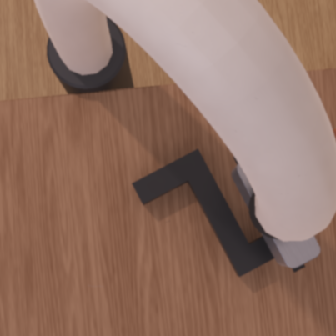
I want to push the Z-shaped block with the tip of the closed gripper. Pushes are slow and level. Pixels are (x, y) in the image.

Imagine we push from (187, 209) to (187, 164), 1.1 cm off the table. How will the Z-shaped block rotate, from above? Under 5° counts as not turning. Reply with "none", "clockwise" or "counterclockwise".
clockwise

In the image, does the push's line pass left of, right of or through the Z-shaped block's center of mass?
Left of it

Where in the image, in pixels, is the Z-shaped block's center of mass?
(217, 212)
